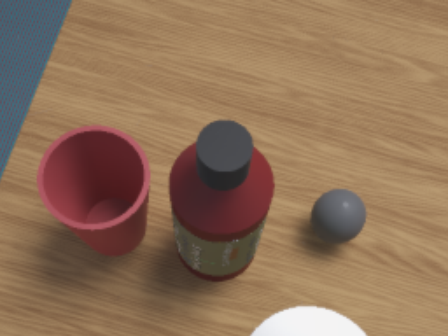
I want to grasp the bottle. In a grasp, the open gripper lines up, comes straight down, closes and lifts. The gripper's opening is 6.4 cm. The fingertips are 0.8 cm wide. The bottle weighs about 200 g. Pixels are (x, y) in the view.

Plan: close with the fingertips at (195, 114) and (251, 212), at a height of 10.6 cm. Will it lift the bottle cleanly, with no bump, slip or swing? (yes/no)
yes
